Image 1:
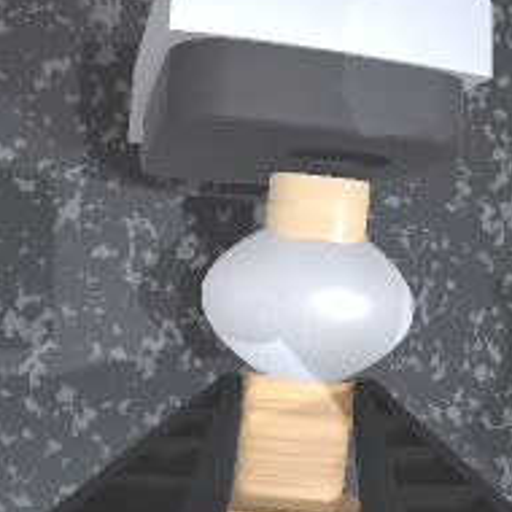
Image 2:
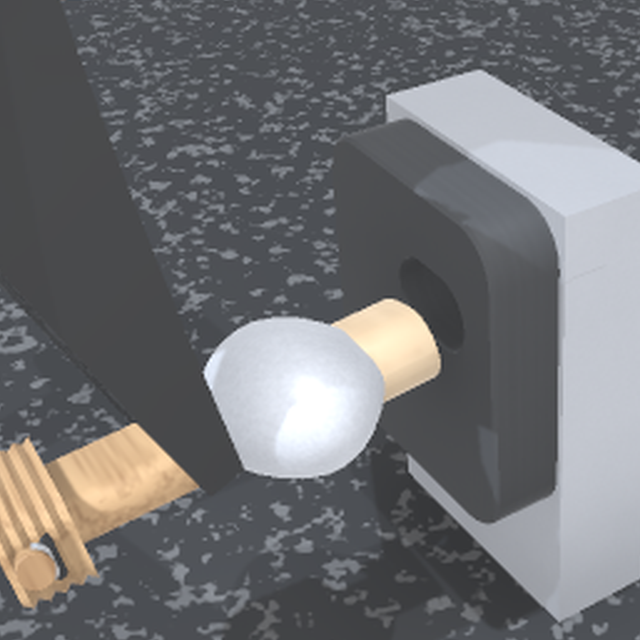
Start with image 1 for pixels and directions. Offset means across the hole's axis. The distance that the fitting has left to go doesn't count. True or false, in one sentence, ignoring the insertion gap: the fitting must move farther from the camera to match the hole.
False, it must not move farther from the camera.

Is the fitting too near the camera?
No

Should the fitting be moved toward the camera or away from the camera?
toward the camera

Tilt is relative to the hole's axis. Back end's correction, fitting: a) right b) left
a

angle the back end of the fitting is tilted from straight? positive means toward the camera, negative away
-6°

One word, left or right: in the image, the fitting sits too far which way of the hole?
left
